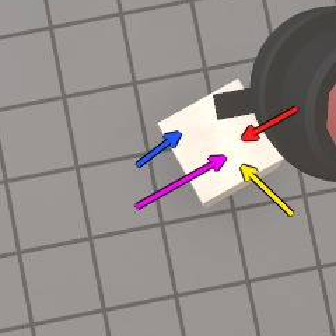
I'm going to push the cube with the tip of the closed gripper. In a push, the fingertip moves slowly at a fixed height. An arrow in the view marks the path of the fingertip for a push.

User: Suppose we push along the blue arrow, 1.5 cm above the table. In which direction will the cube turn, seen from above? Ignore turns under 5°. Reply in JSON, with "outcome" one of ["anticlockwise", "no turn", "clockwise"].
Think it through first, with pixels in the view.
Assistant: The push goes from [138, 164] to [178, 134].
In the view, it goes mostly right.
The center of mass is at [220, 147].
The push's line passes above the center of mass.
Pushing right, above the center of mass, turns it clockwise.
Answer: {"outcome": "clockwise"}
